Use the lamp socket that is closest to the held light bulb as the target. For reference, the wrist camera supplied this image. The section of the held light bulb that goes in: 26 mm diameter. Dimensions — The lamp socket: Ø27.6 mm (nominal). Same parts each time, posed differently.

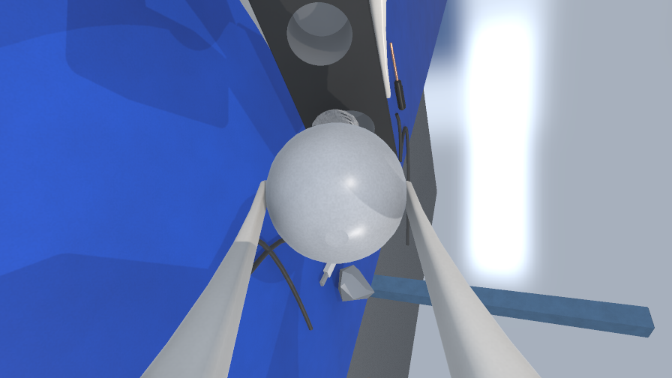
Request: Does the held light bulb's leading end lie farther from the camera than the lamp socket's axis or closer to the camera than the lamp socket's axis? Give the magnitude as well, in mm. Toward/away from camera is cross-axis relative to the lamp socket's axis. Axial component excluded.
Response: Closer, 5.0 mm
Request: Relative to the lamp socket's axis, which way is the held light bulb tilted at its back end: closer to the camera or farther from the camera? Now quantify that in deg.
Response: Closer, 19 degrees
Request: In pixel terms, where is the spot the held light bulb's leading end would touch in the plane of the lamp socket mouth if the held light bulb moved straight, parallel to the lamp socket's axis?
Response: (335, 124)
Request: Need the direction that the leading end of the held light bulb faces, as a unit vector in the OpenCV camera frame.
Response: [-0.01, -0.54, 0.84]

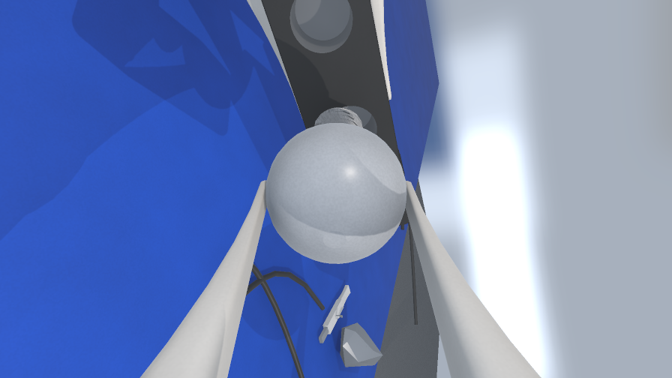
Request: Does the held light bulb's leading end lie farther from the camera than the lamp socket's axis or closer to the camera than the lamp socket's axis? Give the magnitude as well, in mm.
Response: Closer, 2.3 mm
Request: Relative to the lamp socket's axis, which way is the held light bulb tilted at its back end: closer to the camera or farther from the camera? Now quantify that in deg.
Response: Closer, 2 degrees
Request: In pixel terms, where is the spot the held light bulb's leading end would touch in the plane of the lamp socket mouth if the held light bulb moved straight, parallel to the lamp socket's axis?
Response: (338, 127)
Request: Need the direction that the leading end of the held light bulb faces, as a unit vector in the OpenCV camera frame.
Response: [0.02, -0.55, 0.83]

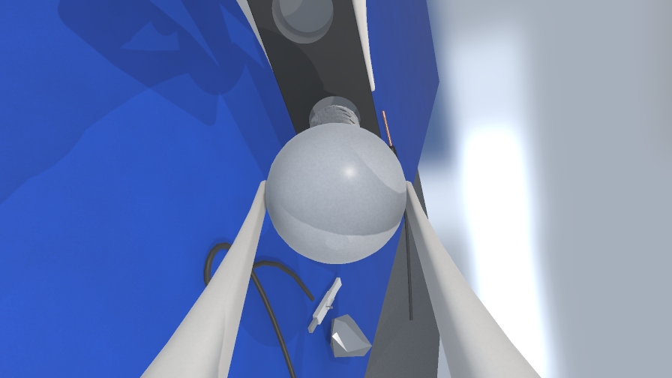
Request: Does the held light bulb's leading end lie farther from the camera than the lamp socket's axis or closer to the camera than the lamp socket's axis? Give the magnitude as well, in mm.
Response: Closer, 0.5 mm
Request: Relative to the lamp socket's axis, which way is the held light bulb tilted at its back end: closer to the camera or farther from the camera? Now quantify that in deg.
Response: 0 degrees
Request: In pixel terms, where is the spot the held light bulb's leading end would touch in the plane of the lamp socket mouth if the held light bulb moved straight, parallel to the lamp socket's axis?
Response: (334, 120)
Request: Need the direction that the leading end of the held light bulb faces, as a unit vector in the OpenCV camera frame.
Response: [-0.01, -0.58, 0.82]
